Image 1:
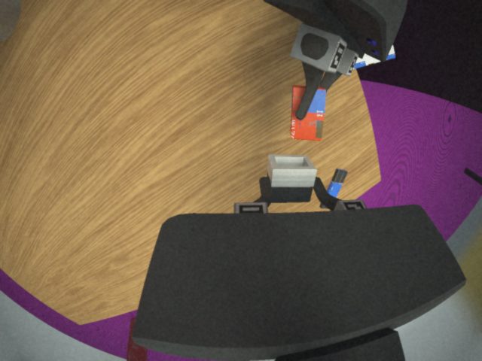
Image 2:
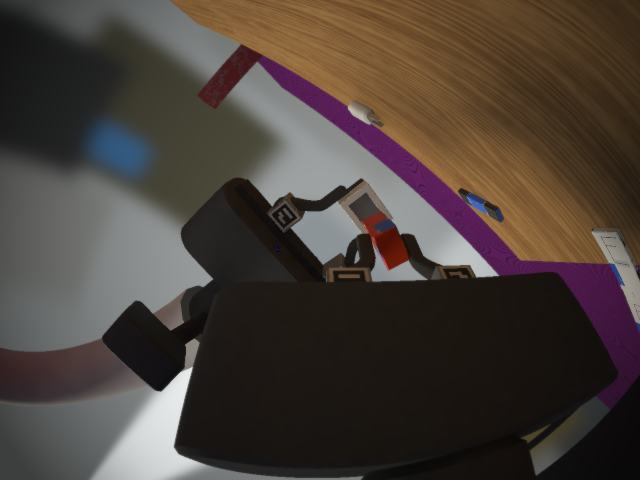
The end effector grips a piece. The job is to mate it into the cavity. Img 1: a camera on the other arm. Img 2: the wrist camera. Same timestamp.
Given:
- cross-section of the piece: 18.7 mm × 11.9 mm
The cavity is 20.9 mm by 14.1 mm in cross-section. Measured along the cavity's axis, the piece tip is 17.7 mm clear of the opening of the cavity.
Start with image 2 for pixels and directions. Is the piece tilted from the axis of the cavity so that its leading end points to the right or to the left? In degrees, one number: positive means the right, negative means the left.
0
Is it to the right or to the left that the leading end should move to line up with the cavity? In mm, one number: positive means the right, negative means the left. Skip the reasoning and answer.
-3.2
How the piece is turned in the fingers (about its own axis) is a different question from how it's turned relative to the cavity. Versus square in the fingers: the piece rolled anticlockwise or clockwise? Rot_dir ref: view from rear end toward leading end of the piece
anticlockwise
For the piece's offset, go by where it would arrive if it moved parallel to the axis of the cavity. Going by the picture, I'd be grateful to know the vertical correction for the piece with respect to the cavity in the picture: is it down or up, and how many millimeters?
Up, 5.9 mm
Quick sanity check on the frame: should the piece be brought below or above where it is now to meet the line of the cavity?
Above
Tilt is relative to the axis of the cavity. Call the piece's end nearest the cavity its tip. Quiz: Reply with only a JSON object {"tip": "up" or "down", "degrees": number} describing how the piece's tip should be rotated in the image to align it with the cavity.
{"tip": "up", "degrees": 2}
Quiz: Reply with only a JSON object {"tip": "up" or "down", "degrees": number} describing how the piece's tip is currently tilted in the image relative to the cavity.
{"tip": "down", "degrees": 2}
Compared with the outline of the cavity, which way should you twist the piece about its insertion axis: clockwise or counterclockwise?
Twist it counterclockwise.
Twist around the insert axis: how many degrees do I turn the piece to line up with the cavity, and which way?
11°, counterclockwise
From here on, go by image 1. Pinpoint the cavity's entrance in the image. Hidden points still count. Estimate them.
(291, 161)
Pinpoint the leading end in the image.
(305, 137)
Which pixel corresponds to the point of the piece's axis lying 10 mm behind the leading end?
(306, 121)
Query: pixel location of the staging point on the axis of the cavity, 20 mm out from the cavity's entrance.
(295, 132)
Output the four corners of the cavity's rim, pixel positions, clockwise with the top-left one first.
(274, 156), (303, 157), (309, 166), (278, 166)
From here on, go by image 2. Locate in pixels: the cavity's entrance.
(367, 212)
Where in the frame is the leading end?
(377, 230)
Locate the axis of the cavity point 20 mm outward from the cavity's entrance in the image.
(373, 221)
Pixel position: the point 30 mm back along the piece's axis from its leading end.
(391, 247)
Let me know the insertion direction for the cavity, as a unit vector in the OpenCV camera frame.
[-0.01, -0.34, 0.94]
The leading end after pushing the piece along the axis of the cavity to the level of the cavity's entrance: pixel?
(371, 221)
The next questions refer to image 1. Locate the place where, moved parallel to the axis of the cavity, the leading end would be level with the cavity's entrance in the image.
(301, 162)
